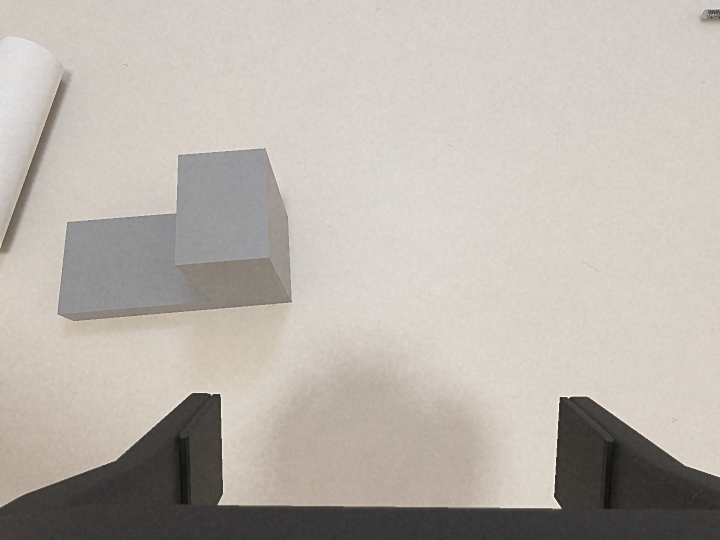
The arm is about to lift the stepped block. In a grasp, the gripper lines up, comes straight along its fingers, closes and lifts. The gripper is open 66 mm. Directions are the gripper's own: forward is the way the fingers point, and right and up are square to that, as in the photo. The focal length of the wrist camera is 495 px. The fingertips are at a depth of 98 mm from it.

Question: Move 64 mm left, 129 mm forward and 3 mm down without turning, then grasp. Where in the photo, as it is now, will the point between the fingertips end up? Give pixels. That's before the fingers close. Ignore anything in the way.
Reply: [233, 318]

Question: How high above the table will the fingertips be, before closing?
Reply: 44 mm

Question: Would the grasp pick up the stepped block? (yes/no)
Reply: no
